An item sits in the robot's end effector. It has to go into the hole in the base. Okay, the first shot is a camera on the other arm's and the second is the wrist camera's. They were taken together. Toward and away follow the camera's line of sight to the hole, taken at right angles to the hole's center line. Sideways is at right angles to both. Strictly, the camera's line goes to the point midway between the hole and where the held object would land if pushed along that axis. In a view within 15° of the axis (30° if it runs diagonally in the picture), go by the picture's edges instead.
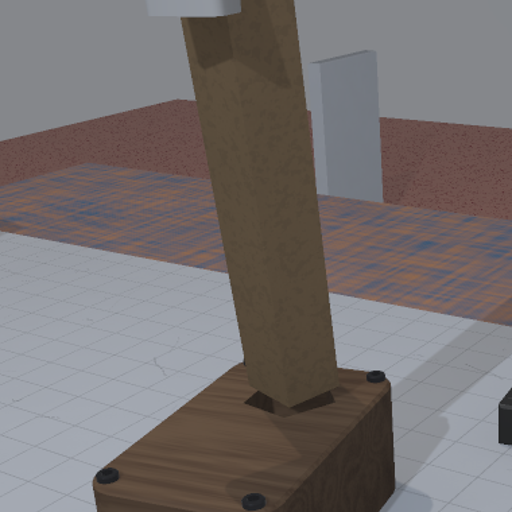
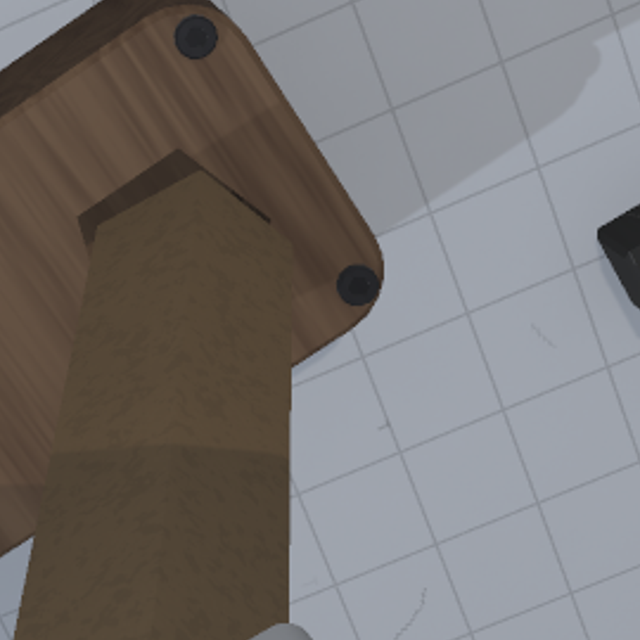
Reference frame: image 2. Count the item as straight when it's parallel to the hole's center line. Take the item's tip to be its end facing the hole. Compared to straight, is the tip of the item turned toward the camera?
Yes
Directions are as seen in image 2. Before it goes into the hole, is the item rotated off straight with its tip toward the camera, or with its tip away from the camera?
It's rotated with its tip toward the camera.
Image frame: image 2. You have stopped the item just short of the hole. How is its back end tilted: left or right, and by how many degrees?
Left, 14°
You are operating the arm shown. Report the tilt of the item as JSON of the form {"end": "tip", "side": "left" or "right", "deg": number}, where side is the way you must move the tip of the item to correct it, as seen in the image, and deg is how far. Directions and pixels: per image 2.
{"end": "tip", "side": "left", "deg": 14}
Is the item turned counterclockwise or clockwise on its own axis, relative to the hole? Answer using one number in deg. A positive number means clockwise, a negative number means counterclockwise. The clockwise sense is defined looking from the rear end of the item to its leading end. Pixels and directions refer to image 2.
1
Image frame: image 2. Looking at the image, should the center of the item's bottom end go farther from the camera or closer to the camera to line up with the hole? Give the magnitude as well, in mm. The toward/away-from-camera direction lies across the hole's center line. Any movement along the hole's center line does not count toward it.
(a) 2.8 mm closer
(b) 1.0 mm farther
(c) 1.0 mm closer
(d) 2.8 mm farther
c
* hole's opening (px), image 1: (291, 396)
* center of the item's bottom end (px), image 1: (296, 379)
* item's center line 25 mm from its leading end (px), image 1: (286, 307)
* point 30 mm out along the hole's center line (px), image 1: (283, 295)
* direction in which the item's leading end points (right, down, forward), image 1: [0.05, 0.77, 0.64]
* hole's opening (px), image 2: (172, 249)
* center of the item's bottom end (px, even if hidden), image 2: (192, 258)
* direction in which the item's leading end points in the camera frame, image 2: [0.14, -0.52, 0.85]
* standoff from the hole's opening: 4.6 mm
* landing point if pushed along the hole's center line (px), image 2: (187, 249)
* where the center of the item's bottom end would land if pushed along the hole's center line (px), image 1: (298, 394)
